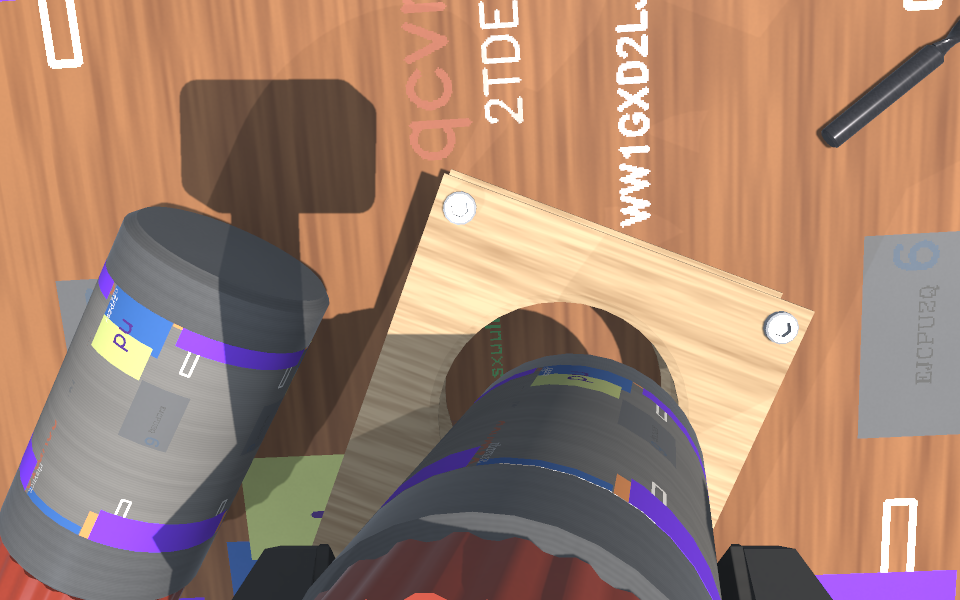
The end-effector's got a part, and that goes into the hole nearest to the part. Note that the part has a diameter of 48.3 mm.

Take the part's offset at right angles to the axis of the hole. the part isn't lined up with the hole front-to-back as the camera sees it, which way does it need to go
forward, toward the camera
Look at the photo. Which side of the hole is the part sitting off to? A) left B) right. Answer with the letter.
B
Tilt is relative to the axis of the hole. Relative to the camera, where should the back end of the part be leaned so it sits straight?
Away from the camera
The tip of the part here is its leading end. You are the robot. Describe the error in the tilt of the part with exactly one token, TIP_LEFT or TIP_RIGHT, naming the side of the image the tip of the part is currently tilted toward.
TIP_RIGHT
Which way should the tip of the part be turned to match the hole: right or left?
Left
